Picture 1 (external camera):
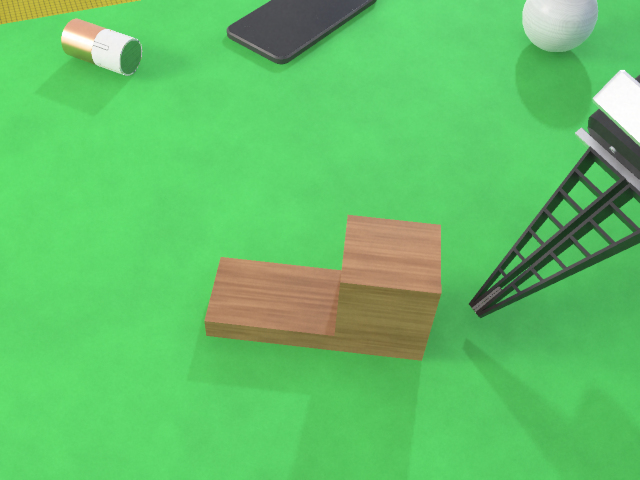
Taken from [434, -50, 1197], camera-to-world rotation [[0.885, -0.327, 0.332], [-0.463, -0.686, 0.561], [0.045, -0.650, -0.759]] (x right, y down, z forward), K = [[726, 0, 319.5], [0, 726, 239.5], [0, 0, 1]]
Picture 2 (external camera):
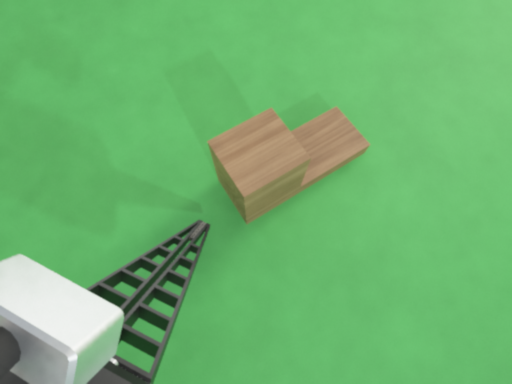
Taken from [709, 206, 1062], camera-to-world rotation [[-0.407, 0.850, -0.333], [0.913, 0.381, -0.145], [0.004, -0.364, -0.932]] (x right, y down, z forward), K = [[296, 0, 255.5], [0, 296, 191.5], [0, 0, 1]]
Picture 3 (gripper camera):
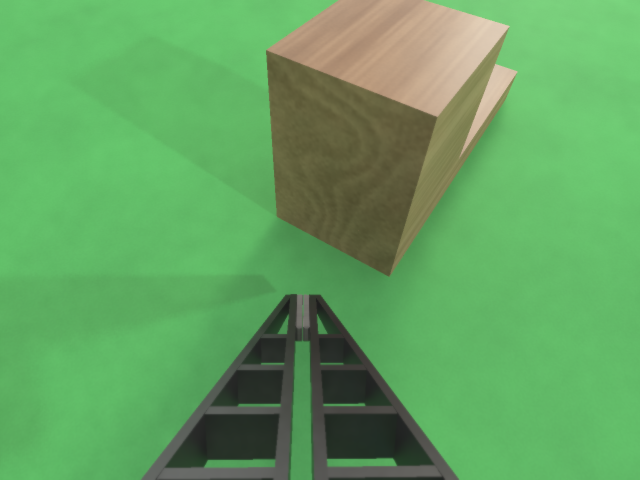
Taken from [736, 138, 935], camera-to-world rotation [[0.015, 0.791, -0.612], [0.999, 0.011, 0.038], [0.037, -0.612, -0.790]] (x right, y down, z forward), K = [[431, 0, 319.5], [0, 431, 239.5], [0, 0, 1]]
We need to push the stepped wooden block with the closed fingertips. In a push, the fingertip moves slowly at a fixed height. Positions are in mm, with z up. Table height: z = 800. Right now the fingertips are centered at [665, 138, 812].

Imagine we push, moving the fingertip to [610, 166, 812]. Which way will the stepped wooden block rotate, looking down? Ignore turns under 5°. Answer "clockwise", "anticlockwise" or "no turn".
no turn
